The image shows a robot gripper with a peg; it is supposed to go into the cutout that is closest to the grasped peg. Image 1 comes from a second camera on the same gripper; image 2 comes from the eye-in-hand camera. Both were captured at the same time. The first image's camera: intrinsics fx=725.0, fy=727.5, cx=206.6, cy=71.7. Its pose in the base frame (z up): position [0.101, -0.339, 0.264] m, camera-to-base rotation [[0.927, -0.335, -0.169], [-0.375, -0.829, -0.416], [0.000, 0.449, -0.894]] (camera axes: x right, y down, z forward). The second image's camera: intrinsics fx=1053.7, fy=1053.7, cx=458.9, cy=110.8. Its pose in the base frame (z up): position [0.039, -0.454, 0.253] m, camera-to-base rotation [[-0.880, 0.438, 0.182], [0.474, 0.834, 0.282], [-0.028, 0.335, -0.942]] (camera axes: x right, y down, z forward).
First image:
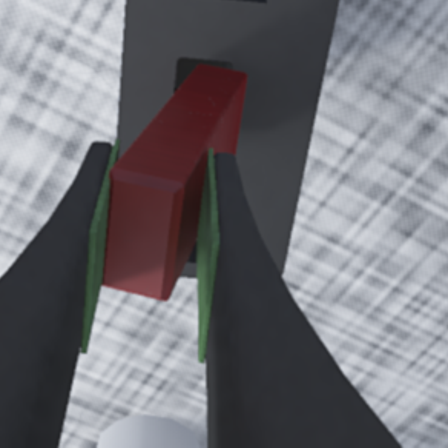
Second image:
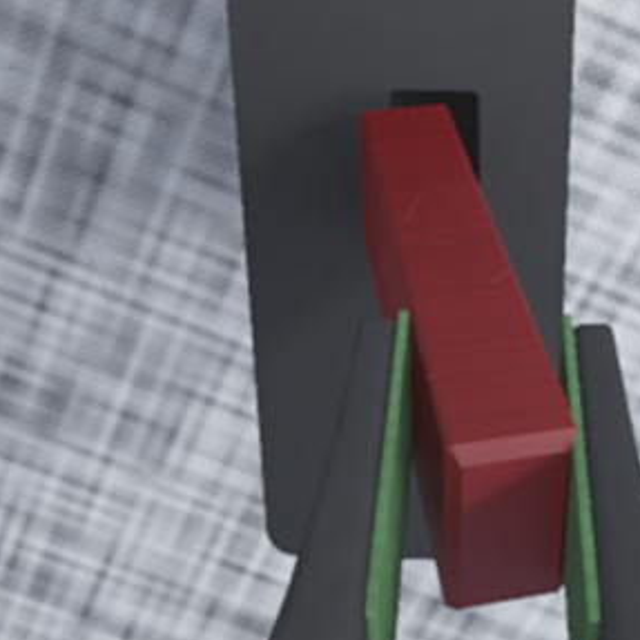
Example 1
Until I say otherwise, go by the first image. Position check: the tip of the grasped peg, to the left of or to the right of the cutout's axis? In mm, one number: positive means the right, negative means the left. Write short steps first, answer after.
Leading end at (217, 109), cutout at (200, 101)
Gap along the axis ≈ 2.5 mm
Pushed straight in, it lands at (217, 103)
Its miss has a component of 17.3 px to the right
Scale that way ≈ 4.51 px/mm
Offset = 17.3 / 4.51 = 3.8 mm
Answer: 3.8
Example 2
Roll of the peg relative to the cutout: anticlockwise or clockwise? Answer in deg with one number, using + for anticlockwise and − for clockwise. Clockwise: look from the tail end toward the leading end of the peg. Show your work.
Across its leading end, its midline runs from (197, 105) to (238, 113)
Matched to the cutout, that would run from (197, 105) to (238, 113)
So it's rolled about 0°
Answer: 0
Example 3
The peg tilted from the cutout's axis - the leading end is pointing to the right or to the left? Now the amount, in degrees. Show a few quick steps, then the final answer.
Leading end at (217, 109)
50 mm back along its center line: (154, 213)
If it were straight, that would be at (221, 266)
The difference has a component of 66.9 px to the left
At about 6.42 px/mm, that's 66.9 / 6.42 = 10.4 mm
Its tail end leans asin(10.4 / 50) = 12° that way, so its leading end points to the right
Answer: 12° right
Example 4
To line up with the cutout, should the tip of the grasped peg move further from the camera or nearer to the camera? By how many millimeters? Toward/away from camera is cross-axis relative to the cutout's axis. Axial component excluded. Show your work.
The first image: leading end at (217, 109), cutout at (200, 101)
The second image: leading end at (403, 169), cutout at (433, 163)
Let g be the gap along the axis, d the offset away from the first image's camera, and s the offset to the right in the first image
s ≈ 3.8 mm
In the first image it looks 1.6 mm out along the axis: 0.48 g + 0.87 d - 0.02 s = 1.6
In the second image it looks 1.3 mm out along the axis: 0.38 g - 0.9 d + 0.22 s = 1.3
Solving: g = 2.5 mm, d = 0.5 mm
Answer: 0.5 mm nearer
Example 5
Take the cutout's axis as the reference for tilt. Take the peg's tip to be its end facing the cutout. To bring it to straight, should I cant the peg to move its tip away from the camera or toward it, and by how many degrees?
Tip toward the camera, 11°
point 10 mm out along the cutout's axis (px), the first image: (199, 124)
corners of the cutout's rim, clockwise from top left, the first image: (178, 57), (232, 63), (221, 142), (170, 137)
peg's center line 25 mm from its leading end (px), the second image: (438, 286)
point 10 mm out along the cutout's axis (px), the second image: (429, 194)
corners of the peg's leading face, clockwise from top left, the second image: (366, 113), (438, 107), (437, 221), (370, 228)
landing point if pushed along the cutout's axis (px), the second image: (404, 162)
